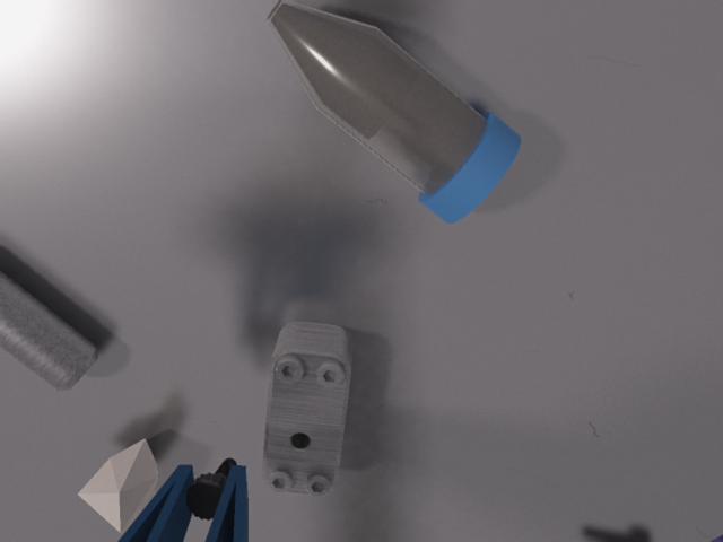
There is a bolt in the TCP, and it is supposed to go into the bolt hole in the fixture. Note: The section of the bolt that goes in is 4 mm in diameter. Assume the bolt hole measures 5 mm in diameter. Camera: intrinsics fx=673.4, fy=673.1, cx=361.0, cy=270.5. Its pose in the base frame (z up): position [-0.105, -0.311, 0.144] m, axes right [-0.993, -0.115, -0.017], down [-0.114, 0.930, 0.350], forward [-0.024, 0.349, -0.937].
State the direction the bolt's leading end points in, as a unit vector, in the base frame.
[-0.08, 0.24, -0.97]
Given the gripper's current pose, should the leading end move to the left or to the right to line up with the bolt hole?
right
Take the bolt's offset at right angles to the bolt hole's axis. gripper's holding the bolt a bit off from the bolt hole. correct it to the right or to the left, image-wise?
to the right
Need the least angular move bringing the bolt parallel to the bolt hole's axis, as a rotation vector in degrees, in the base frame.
[-14, -5, 0]
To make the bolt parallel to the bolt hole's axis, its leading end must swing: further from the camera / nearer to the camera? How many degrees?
nearer, 13°
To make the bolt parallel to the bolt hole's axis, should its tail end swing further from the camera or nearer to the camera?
further
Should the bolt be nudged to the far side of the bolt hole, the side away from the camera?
No
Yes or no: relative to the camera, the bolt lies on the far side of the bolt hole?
Yes
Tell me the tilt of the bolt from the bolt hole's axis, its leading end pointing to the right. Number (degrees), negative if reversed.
+7
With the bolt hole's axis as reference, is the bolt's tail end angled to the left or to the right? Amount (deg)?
left, 7°
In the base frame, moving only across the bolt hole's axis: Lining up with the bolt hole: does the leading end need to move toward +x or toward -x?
-x
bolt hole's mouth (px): (300, 442)
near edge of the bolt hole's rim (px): (302, 434)
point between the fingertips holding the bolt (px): (214, 483)
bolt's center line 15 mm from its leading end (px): (212, 490)
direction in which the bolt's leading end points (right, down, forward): [0.07, -0.10, 0.99]
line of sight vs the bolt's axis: 26°
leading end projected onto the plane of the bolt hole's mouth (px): (236, 443)
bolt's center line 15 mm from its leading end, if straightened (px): (216, 505)
